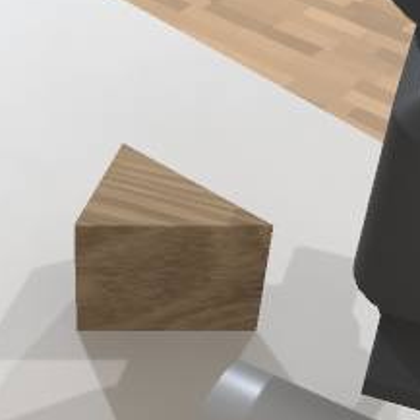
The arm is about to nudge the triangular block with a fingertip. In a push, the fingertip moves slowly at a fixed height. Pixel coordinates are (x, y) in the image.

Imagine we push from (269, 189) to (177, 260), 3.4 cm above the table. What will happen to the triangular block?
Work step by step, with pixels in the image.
In the image, it goes mostly left.
The center of mass is at (153, 251). Projected to the push's height, it's at (154, 217).
The push's line passes below the center of mass.
Pushing left, below the center of mass, turns it clockwise.
Answer: It slides, and turns clockwise by about 55° (seen from above).
